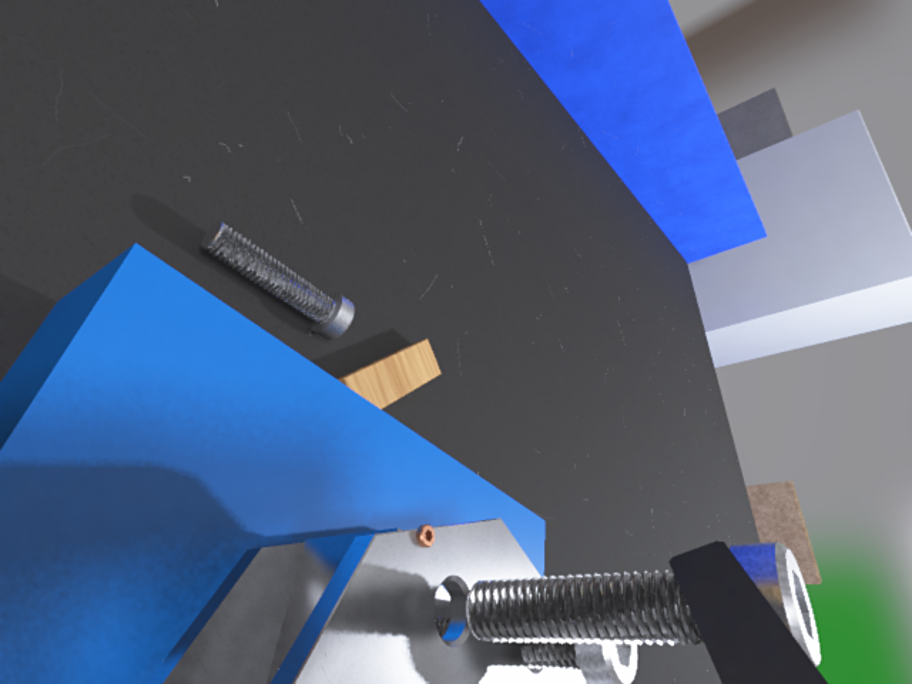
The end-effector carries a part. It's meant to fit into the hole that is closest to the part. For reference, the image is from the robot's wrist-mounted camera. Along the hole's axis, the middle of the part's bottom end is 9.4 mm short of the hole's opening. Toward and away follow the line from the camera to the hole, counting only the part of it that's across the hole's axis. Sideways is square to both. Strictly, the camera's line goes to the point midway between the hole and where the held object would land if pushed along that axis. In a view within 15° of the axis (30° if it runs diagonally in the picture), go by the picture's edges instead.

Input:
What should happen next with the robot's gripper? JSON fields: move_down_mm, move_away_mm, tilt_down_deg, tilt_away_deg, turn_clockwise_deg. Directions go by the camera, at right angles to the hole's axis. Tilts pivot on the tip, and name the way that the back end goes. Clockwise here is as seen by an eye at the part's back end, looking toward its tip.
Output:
{"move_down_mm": 0.0, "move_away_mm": 0.0, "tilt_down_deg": 0, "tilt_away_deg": 0, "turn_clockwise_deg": 0}
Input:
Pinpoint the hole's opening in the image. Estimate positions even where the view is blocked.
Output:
(454, 610)
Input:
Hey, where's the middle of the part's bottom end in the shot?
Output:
(480, 609)
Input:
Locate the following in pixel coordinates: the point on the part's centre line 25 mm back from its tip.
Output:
(559, 608)
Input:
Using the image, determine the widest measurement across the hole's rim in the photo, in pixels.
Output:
62 px
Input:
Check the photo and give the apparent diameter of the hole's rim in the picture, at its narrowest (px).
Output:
33 px
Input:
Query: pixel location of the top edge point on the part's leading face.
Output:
(480, 582)
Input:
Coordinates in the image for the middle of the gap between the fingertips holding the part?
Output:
(716, 598)
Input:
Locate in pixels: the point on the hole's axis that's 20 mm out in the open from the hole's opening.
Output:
(512, 609)
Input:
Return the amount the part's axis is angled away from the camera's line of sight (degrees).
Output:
55°
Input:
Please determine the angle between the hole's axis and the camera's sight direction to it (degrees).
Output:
53°
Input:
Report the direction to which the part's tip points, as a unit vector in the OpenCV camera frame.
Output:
[-0.80, 0.27, 0.53]
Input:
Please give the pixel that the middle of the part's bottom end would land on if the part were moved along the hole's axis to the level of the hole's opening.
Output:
(454, 610)
